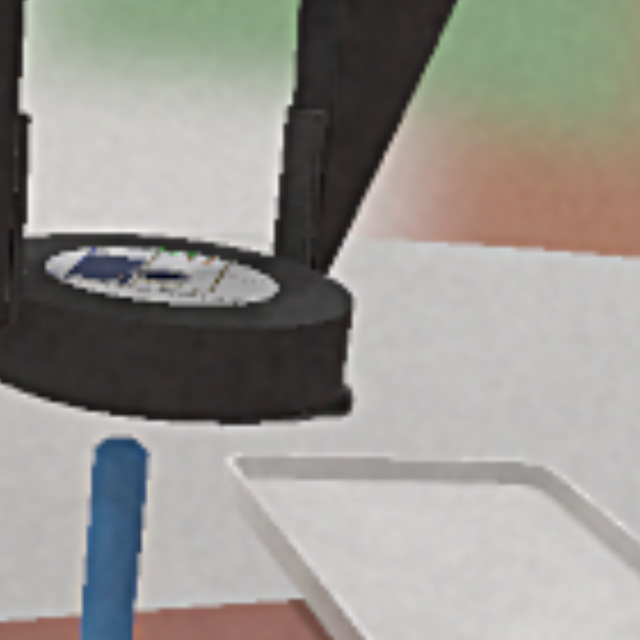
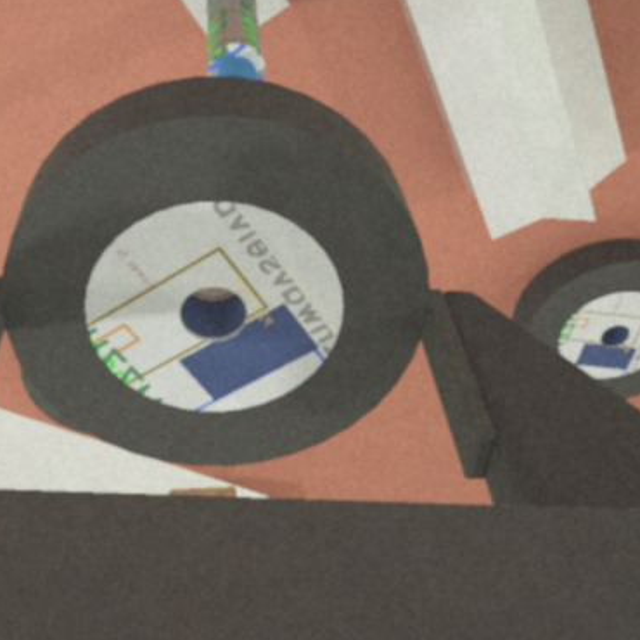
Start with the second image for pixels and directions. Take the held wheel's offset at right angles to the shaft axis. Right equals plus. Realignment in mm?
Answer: 5 mm
